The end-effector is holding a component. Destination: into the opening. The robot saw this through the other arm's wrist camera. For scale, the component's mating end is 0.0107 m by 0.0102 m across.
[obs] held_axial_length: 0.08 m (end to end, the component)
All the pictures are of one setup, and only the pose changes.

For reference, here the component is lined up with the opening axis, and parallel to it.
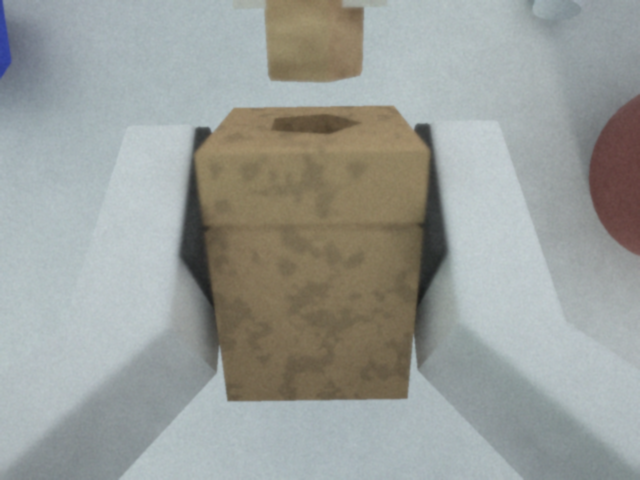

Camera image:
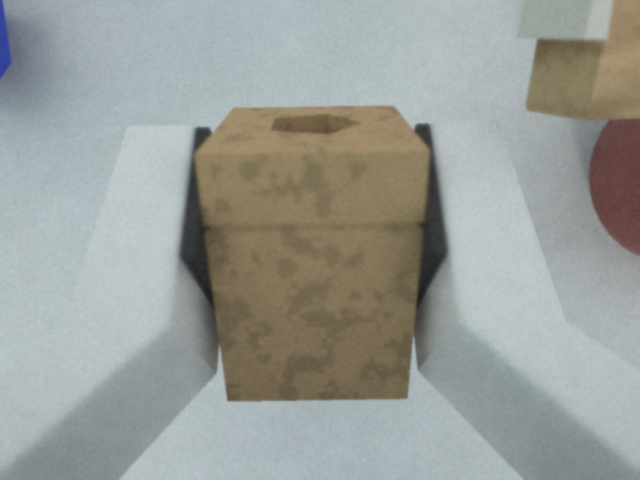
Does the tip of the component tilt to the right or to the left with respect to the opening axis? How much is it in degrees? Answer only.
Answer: left, 0.5°

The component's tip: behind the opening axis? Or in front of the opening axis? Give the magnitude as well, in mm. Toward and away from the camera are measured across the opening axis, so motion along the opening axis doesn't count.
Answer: 0 mm

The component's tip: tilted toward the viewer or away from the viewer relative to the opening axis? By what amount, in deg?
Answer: toward, 1.9°

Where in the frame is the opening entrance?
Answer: (312, 123)

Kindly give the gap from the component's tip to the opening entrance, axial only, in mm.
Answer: 2 mm
